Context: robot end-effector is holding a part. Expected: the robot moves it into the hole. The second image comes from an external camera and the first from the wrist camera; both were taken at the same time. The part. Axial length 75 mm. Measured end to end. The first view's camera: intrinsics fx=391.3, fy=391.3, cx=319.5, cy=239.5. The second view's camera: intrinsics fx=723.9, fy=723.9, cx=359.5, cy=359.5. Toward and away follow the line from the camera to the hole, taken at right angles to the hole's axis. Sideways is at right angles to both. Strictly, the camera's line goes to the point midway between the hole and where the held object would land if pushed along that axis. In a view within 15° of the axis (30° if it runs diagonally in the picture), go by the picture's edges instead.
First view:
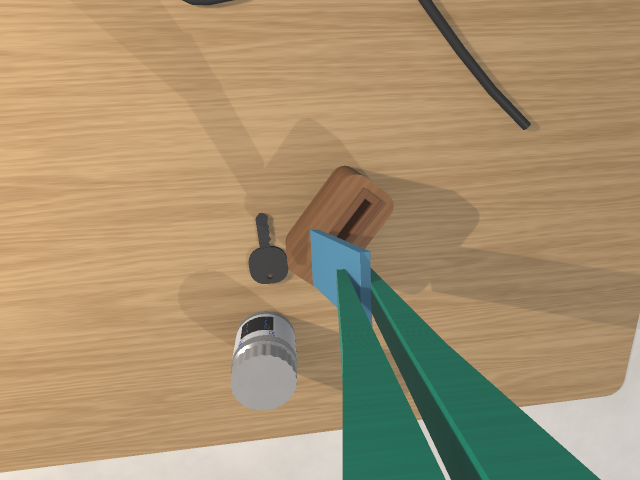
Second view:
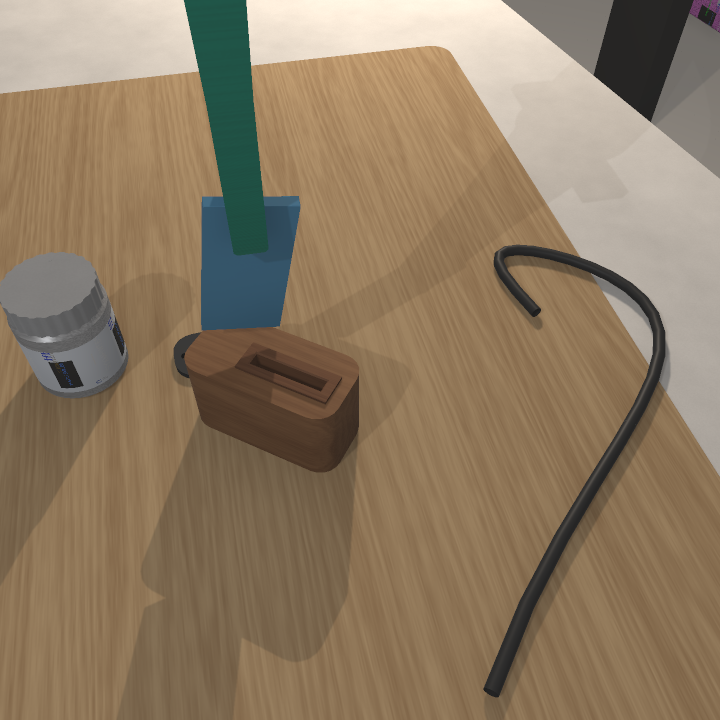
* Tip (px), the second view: (240, 324)
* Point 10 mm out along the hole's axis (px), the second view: (286, 355)
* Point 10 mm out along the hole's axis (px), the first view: (355, 229)
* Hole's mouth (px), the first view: (351, 224)
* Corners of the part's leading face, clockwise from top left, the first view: (310, 229), (317, 229), (320, 284), (312, 285)
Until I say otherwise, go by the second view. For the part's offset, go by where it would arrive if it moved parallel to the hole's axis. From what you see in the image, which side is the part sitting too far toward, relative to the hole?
The left
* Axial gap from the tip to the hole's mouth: 8 mm
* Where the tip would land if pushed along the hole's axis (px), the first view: (314, 252)
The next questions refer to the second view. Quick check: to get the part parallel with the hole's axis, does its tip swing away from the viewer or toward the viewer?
Toward
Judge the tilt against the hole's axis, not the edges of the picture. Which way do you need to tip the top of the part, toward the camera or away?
away
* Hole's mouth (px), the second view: (288, 371)
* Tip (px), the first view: (315, 257)
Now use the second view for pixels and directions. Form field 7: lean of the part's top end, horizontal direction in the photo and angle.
Right, 9°
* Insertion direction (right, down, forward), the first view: [-0.11, -0.30, 0.95]
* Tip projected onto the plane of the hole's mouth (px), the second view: (242, 336)
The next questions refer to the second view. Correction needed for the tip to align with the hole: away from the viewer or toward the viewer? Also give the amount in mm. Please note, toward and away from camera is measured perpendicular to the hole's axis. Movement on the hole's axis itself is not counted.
Toward, 23 mm
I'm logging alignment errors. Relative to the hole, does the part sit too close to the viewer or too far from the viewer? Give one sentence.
It sits too far from the viewer.
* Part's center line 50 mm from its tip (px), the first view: (344, 277)
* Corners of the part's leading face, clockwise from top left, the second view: (200, 321), (278, 317), (279, 326), (201, 330)
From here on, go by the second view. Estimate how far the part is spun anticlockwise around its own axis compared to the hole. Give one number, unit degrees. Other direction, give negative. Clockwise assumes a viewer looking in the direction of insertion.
37
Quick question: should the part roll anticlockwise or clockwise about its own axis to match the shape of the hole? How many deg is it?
Clockwise, 37°
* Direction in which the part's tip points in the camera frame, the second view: [-0.19, 0.51, 0.84]
